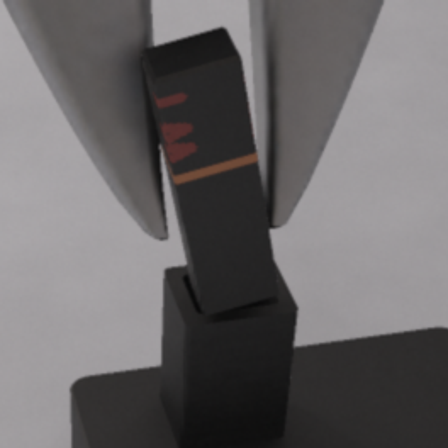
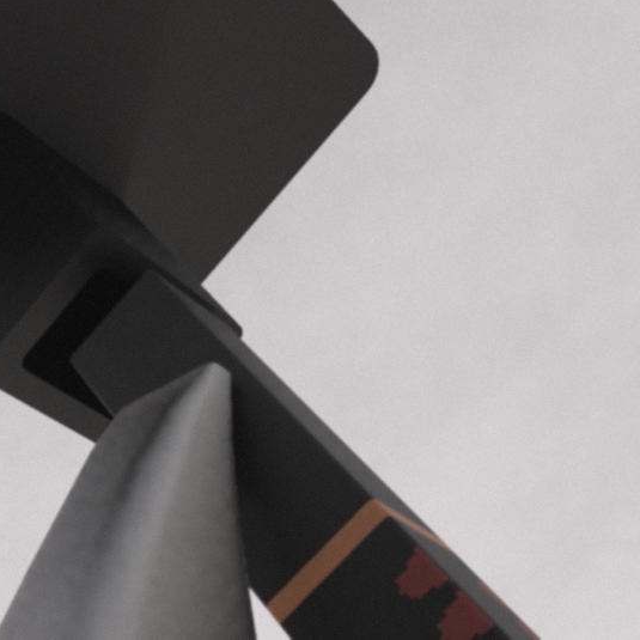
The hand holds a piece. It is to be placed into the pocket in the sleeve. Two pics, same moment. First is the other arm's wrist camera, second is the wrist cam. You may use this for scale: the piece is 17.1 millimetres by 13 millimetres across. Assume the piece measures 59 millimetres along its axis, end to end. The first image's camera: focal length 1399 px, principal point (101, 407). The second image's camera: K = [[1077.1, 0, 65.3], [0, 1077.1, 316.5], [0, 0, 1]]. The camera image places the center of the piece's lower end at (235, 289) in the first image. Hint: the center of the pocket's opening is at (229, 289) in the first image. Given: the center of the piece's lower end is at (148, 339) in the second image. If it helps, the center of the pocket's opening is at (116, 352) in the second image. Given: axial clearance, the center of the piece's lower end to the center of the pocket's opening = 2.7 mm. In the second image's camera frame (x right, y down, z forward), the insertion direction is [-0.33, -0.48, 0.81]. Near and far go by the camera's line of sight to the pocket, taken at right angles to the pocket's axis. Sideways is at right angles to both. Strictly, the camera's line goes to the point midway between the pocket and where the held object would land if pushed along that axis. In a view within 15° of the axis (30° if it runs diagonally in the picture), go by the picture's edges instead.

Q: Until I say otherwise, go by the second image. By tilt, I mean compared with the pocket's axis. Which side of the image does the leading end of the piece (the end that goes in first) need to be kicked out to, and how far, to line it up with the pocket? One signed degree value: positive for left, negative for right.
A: -3°

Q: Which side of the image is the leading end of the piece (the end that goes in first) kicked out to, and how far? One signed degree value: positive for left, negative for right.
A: 3°

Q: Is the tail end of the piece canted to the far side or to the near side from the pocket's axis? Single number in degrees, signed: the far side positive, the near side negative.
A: 12

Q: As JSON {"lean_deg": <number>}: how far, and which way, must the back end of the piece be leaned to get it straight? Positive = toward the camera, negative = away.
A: {"lean_deg": 12}

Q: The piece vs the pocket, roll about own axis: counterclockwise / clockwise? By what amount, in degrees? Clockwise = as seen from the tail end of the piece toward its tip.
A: clockwise, 2°

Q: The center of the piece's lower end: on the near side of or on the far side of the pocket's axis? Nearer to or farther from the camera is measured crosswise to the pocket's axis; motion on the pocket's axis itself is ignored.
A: near side

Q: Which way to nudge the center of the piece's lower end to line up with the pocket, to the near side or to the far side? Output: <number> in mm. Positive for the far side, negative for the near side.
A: 1.0

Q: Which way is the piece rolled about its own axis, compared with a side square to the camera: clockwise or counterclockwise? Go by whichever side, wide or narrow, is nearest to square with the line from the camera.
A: counterclockwise

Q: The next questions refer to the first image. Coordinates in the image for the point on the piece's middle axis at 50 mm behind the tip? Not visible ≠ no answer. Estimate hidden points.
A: (197, 93)

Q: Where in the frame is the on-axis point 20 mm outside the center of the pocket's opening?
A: (235, 213)

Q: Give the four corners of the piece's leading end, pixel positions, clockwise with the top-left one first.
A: (194, 283), (262, 264), (276, 296), (206, 316)

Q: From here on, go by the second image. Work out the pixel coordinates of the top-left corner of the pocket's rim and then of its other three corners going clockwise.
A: (101, 263), (210, 340), (130, 431), (16, 365)

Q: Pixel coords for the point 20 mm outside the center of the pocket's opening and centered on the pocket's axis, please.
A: (192, 455)

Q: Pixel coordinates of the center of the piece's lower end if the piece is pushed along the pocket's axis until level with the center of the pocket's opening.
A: (139, 327)

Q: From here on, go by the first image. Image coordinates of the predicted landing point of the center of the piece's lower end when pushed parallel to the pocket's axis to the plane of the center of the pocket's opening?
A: (234, 299)

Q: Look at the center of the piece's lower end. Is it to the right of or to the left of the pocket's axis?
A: right

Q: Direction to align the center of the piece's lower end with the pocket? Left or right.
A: left

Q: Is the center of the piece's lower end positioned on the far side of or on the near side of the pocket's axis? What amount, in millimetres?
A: near side, 3.7 mm
